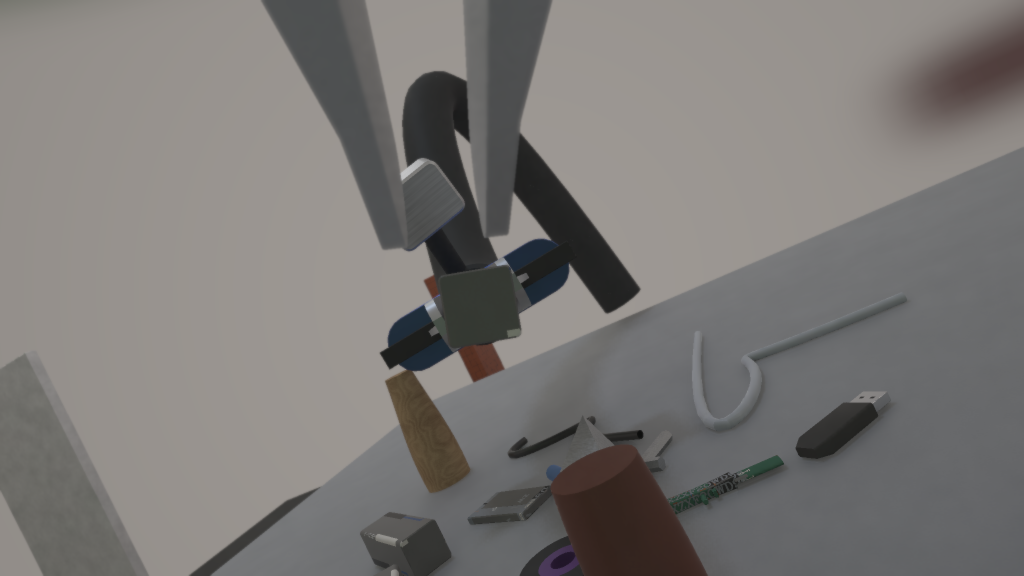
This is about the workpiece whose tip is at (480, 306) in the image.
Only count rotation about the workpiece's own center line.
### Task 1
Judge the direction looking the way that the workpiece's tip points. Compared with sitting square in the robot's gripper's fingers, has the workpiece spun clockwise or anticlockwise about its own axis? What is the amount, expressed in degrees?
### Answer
21° anticlockwise
